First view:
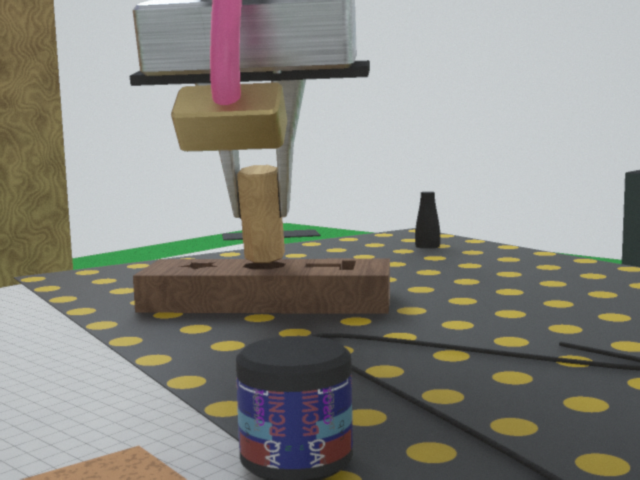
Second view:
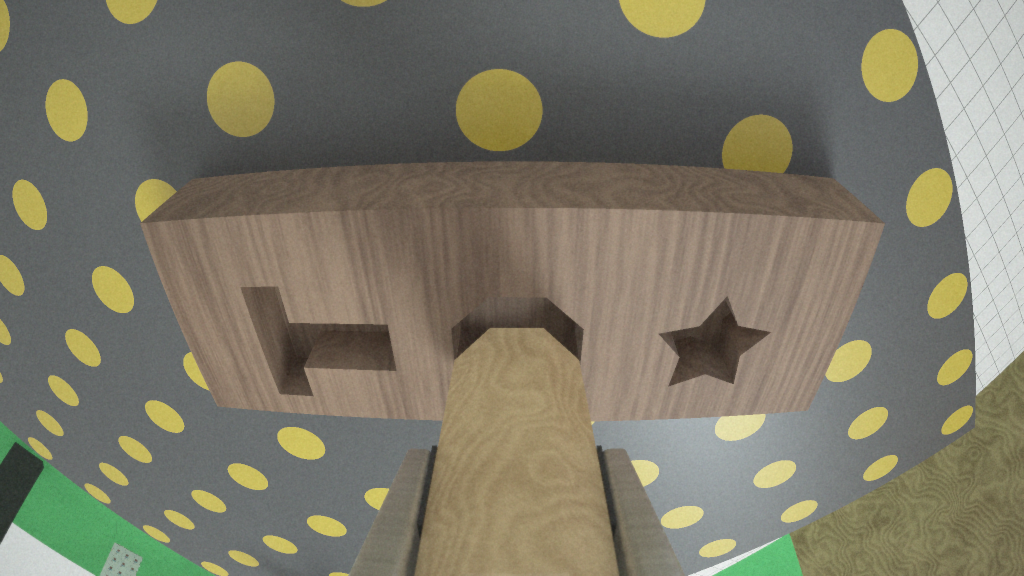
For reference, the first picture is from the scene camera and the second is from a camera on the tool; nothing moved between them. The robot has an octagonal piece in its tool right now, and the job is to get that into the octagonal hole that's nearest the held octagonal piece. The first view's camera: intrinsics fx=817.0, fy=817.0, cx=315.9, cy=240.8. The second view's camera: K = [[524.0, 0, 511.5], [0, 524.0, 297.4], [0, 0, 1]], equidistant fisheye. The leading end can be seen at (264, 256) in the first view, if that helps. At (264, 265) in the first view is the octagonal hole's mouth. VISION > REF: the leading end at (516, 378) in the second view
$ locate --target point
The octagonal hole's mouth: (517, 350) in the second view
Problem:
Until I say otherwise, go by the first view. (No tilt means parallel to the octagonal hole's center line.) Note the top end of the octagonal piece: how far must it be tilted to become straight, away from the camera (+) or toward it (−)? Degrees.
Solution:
10°
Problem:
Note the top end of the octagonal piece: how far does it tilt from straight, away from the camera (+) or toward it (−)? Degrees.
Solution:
-10°
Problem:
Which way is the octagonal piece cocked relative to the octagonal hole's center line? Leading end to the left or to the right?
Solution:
right
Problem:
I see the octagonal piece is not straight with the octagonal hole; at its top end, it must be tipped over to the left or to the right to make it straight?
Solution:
It must be tipped to the right.
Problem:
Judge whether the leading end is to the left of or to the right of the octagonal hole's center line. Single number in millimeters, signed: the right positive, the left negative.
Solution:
+0.6
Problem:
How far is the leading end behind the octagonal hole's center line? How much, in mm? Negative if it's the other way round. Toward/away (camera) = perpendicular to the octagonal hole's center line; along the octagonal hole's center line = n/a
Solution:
+3.0
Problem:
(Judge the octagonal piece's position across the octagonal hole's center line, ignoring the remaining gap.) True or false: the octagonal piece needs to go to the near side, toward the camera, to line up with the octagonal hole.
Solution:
True
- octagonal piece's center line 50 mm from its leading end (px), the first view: (258, 176)
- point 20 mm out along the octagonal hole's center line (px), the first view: (263, 232)
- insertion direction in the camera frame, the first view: [0.02, 0.99, 0.16]
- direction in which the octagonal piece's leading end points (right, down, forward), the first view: [0.05, 0.94, 0.34]
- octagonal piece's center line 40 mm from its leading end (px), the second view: (516, 545)
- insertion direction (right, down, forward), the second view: [0.02, -0.58, 0.82]
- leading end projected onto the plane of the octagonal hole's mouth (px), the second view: (517, 361)
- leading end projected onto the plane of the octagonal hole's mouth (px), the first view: (265, 264)
